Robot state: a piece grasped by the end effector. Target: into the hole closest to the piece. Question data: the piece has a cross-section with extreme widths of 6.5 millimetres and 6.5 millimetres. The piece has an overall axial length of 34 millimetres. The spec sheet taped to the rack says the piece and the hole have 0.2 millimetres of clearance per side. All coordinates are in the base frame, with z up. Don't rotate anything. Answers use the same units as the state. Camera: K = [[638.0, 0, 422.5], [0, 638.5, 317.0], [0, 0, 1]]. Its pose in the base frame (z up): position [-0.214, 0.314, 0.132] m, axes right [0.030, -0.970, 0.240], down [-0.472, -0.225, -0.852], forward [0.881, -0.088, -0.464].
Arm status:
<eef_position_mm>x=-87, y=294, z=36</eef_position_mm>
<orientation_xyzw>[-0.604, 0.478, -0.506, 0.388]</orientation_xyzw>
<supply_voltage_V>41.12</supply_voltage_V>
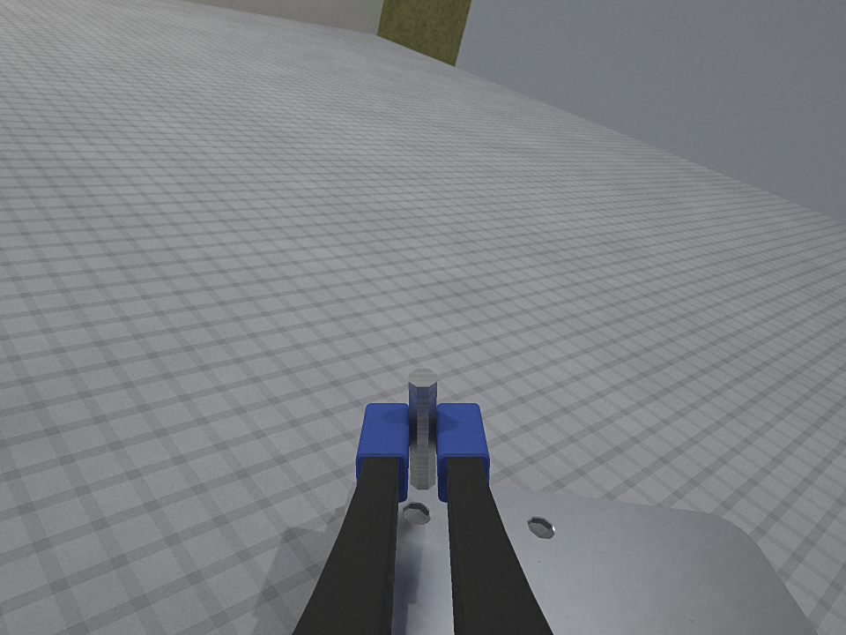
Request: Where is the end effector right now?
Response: x=-87, y=294, z=36
